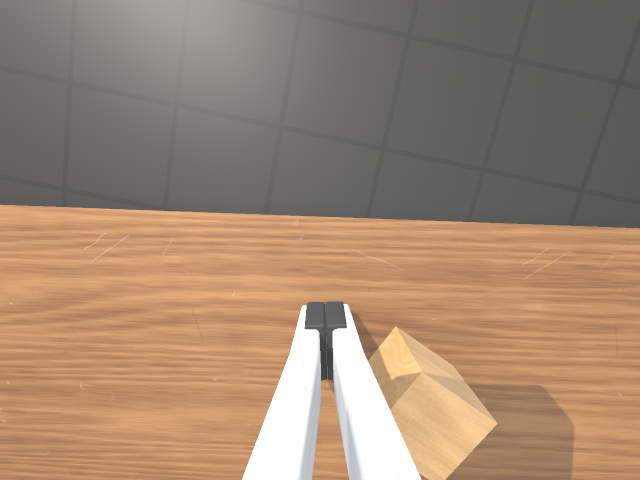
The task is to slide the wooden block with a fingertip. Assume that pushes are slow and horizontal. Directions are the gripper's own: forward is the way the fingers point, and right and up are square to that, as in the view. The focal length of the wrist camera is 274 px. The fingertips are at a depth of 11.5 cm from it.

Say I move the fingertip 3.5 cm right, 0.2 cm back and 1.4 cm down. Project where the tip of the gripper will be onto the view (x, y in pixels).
[408, 355]

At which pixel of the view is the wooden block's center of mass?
[415, 397]

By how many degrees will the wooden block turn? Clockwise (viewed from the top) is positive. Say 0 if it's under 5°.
26
